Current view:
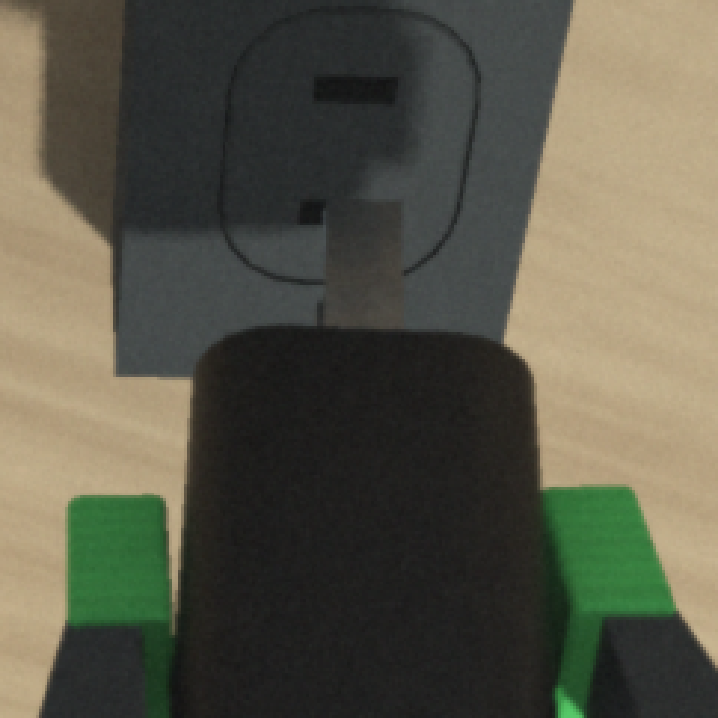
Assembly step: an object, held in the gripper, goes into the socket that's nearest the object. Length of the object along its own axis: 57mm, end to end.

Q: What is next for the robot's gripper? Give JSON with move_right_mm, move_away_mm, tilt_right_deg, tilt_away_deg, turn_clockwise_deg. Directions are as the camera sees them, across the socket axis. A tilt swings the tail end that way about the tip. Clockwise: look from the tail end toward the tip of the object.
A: {"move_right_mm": 1.1, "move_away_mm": -3.0, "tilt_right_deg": 9, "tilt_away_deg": -12, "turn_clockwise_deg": 3}
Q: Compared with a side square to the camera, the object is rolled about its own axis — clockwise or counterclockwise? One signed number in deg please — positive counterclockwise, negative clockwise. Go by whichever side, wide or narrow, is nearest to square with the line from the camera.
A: -4
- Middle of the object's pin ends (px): [357, 255]
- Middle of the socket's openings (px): [346, 153]
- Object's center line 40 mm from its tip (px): [356, 633]
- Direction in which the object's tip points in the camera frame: [0.08, -0.79, 0.60]
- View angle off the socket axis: 29°
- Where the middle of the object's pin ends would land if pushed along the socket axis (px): [341, 184]
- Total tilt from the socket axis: 15°
